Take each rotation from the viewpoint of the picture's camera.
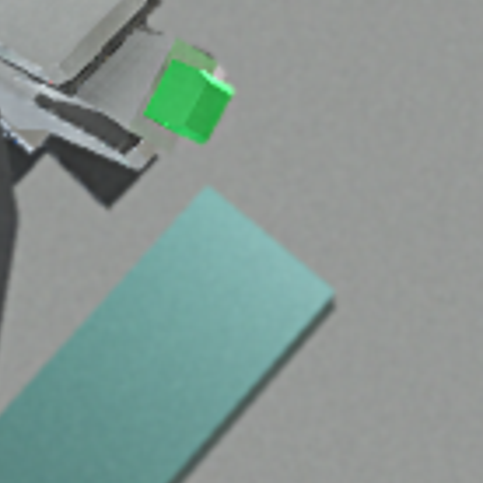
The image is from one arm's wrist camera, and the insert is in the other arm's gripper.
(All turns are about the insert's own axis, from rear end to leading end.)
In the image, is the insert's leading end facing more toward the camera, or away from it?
toward
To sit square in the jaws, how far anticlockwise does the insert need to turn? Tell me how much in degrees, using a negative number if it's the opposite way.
-16
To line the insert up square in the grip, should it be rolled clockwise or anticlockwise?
clockwise
